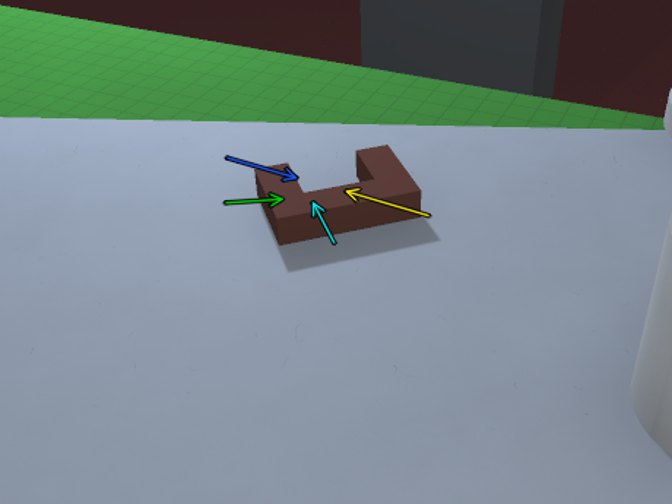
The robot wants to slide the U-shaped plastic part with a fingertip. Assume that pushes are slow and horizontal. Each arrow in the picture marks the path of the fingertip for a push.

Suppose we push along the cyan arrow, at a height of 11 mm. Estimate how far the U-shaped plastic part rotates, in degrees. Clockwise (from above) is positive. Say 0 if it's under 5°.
20
